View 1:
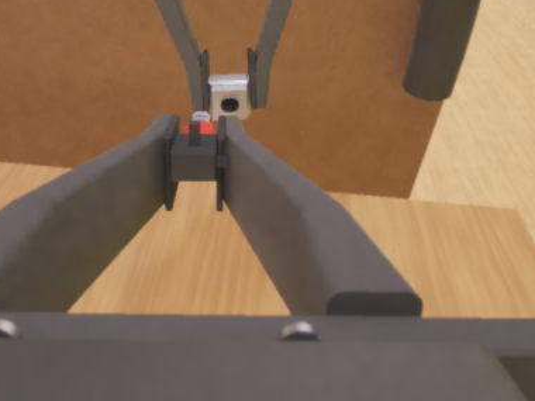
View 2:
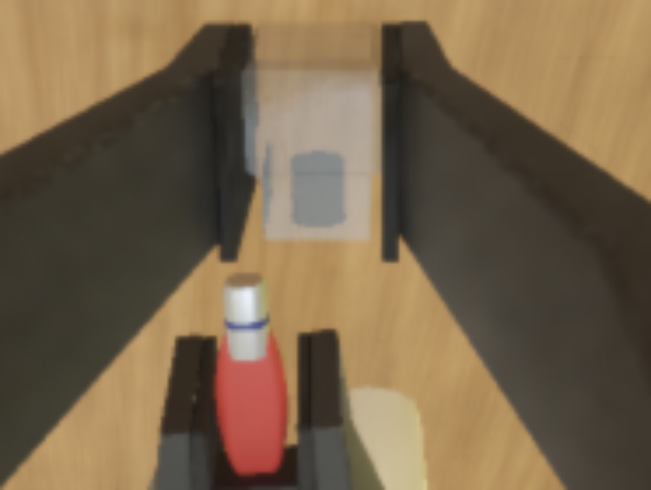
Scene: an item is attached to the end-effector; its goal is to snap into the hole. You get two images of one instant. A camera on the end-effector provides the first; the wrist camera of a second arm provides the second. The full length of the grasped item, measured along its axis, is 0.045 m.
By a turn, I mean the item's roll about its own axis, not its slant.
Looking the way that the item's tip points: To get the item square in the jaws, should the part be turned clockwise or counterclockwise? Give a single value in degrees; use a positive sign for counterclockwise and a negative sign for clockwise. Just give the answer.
0.0

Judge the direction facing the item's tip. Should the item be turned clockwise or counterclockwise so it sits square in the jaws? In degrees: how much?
0.0°
